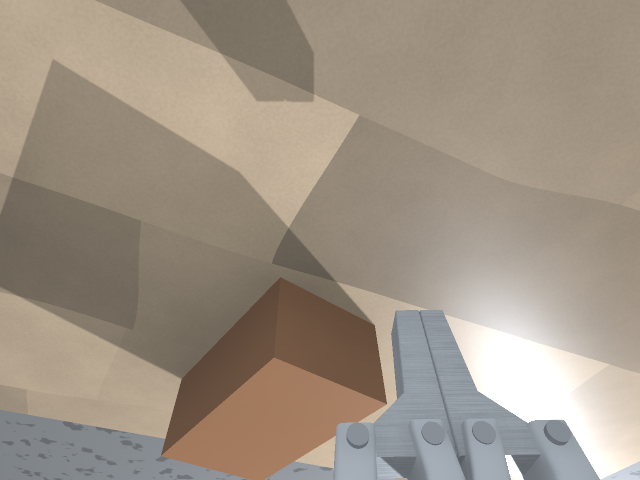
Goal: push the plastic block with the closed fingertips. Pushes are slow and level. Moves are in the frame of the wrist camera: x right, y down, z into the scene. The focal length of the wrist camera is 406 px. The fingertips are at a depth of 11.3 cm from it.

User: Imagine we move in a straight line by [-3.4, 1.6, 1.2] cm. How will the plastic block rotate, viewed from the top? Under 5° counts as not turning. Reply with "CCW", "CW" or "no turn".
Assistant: CCW
